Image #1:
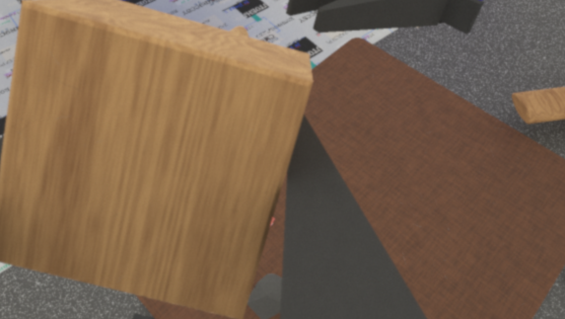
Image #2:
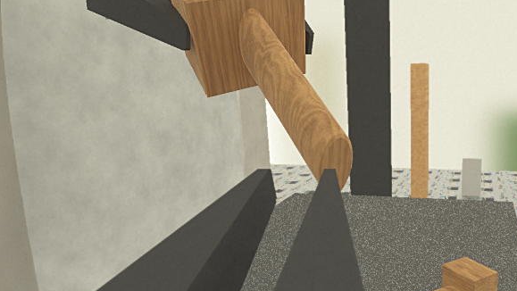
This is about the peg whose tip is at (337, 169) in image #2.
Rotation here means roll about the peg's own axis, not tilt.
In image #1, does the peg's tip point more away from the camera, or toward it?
Away
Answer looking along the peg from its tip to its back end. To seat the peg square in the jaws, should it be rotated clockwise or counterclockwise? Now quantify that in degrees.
Clockwise, 16 degrees
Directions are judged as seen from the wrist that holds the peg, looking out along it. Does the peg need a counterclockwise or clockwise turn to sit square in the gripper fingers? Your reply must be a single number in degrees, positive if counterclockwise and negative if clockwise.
16
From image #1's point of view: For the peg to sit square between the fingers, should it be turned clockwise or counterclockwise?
Counterclockwise
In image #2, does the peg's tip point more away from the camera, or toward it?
Toward
